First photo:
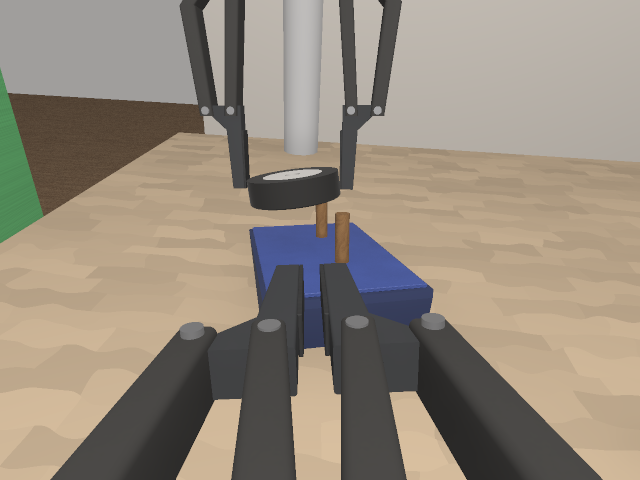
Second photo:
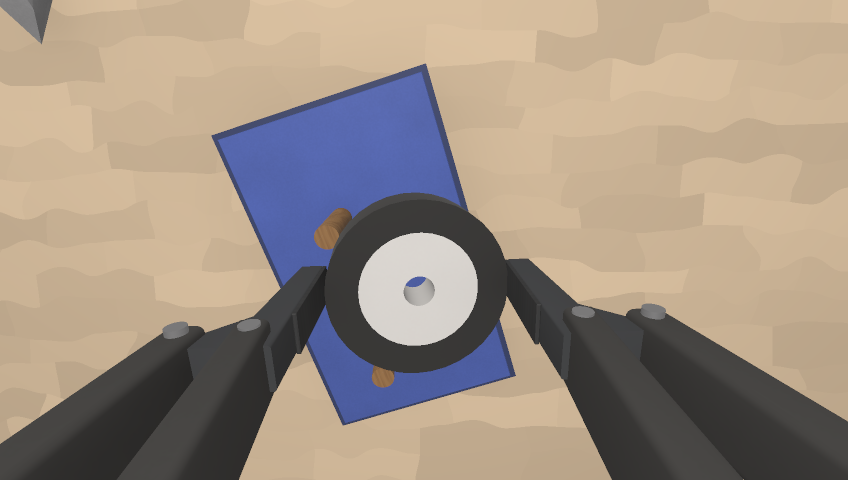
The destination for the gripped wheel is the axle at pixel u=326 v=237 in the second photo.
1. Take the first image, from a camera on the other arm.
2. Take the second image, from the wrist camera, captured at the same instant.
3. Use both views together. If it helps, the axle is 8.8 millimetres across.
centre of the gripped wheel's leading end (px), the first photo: [295, 199]
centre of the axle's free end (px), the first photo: [342, 213]
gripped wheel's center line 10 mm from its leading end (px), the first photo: [293, 183]
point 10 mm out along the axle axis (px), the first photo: [342, 196]
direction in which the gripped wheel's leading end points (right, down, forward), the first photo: [0.11, 0.95, 0.29]
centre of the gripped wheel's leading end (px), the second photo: [413, 274]
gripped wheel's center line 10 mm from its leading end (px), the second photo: [416, 284]
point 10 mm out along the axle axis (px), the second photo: [320, 245]
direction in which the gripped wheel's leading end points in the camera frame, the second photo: [-0.14, -0.25, 0.96]
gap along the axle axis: 5.7 mm
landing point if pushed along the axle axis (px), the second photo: [413, 268]
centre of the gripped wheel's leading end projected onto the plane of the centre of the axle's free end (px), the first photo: [295, 208]
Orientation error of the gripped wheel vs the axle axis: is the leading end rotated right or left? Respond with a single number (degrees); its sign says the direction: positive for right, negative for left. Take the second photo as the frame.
-6
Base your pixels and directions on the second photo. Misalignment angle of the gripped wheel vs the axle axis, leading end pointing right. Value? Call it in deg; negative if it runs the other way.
-6
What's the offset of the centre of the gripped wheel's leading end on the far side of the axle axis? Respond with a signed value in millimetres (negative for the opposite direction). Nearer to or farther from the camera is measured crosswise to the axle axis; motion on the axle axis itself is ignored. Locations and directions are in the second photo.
1.4
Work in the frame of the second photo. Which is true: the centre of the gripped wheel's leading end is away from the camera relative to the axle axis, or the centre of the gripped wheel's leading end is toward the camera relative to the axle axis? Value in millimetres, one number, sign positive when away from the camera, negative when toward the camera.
1.4
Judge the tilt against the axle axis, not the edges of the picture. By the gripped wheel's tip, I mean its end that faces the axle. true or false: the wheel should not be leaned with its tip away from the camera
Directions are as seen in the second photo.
true
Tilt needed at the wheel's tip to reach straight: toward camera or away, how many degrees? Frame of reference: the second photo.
Toward, 3°
